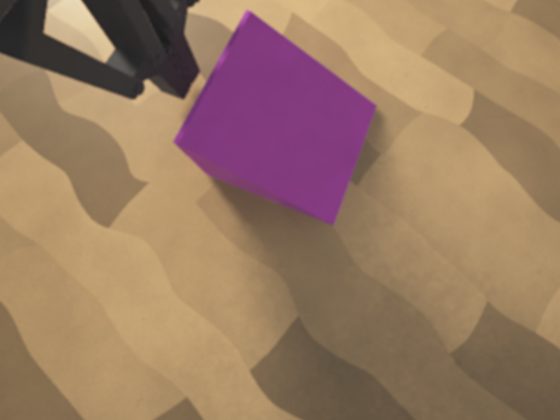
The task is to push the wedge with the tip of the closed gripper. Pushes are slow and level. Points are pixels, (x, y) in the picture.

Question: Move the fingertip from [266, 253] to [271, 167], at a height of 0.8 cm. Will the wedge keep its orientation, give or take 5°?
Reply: Yes.
